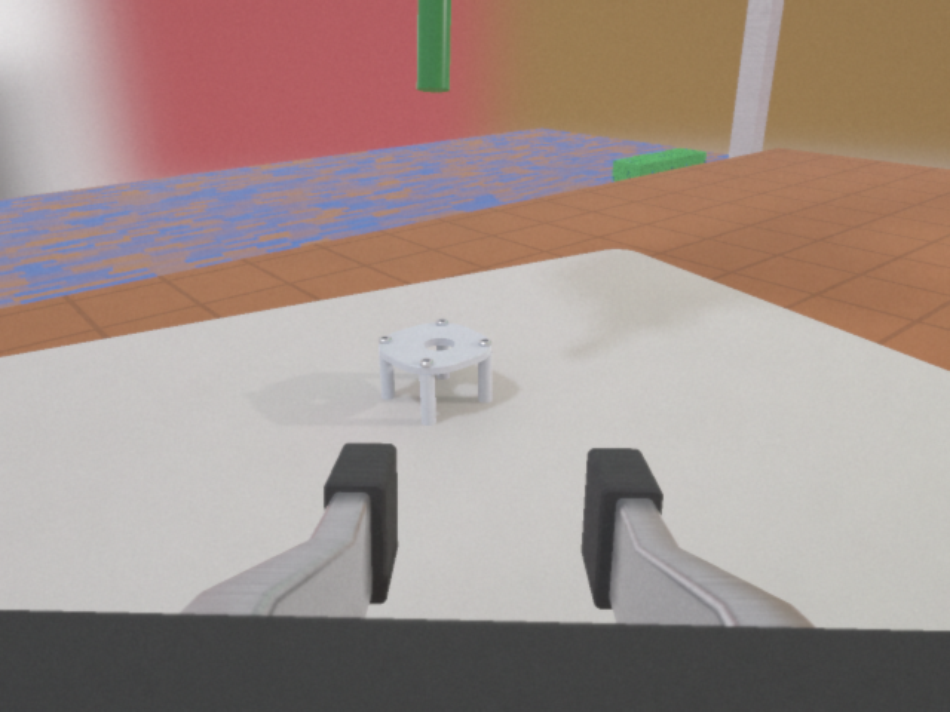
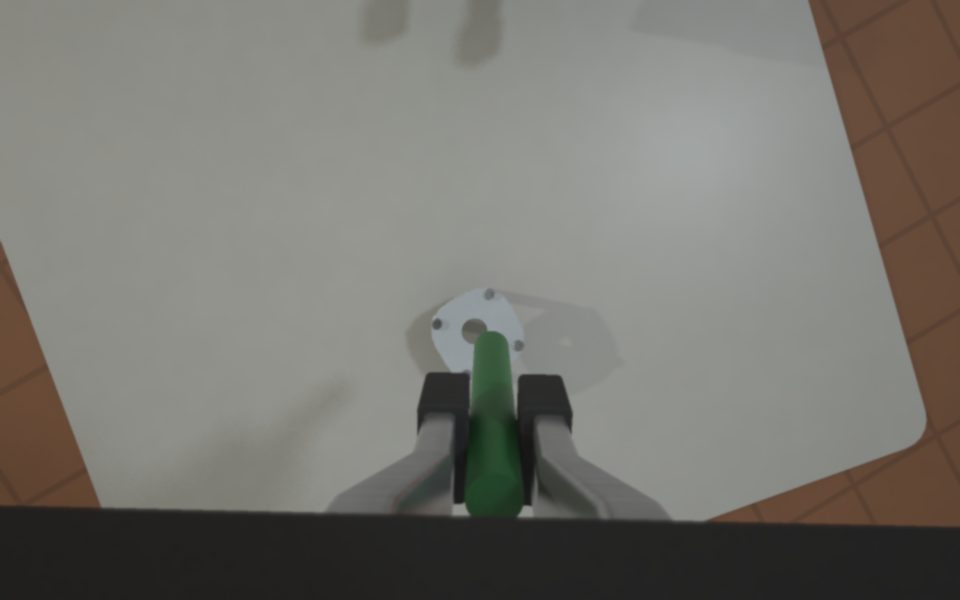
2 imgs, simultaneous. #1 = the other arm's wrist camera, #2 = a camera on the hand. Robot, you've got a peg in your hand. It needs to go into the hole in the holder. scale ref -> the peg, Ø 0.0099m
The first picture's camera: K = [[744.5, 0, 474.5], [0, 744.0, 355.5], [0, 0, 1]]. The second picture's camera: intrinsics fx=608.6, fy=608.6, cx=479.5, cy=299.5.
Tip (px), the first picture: [433, 89]
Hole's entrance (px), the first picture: [439, 344]
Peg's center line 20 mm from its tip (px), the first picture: [434, 18]
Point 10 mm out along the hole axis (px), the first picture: [438, 317]
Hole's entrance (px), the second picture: [474, 331]
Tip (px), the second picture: [491, 347]
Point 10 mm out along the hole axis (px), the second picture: [476, 333]
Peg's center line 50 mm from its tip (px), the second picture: [493, 431]
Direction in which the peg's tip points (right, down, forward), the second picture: [0.01, -0.27, 0.96]
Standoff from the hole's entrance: 84.5 mm
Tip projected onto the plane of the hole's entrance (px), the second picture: [474, 323]
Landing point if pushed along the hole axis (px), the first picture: [441, 348]
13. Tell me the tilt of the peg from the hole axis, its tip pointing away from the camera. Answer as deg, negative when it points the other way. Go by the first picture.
-13
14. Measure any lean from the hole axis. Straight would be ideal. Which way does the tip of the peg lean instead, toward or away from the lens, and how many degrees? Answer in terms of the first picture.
Toward the lens, 13°
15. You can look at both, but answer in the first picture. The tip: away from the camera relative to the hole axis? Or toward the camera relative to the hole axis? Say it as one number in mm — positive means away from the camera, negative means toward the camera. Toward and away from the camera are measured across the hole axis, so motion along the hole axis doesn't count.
-3.4
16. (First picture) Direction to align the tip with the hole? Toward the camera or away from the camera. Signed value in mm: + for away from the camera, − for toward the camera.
3.4
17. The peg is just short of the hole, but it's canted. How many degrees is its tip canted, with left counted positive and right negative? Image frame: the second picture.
-4°
